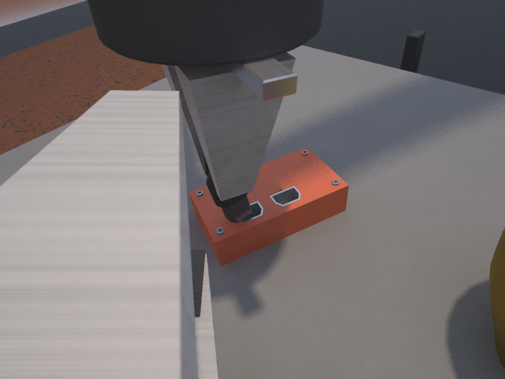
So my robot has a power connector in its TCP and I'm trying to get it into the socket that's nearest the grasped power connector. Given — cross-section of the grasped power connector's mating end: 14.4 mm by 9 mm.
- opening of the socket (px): (249, 212)
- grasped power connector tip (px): (240, 214)
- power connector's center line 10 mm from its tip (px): (235, 202)
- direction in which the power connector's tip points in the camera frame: [0.22, 0.69, 0.69]
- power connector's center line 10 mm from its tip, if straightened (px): (237, 201)
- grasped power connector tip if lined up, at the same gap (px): (248, 211)
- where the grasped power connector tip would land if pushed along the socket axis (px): (240, 215)
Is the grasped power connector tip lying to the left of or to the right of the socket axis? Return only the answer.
left
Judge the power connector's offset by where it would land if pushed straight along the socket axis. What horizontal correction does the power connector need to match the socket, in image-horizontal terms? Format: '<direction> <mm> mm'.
right 5.1 mm
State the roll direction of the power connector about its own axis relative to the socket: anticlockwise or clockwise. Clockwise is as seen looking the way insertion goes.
anticlockwise
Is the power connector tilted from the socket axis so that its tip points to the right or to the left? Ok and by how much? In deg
right, 7°
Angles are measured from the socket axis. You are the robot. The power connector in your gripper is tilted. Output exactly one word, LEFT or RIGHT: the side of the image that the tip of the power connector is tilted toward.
RIGHT
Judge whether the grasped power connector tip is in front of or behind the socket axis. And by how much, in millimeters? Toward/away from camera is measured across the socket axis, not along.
in front, 1.1 mm
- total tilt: 7°
